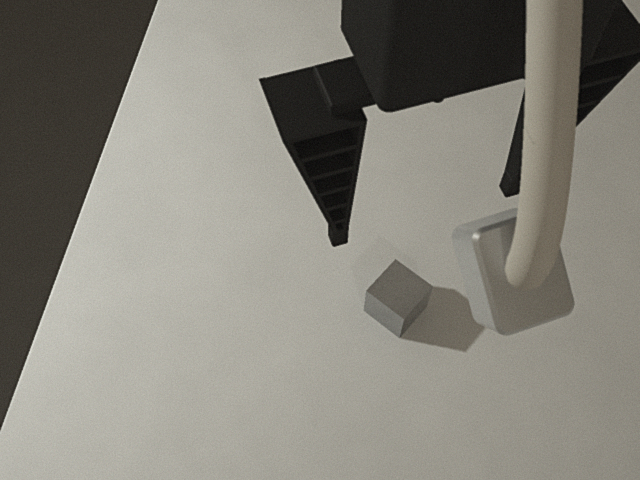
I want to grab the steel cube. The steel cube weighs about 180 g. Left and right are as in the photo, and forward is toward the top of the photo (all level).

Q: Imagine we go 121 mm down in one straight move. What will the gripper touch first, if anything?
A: The table
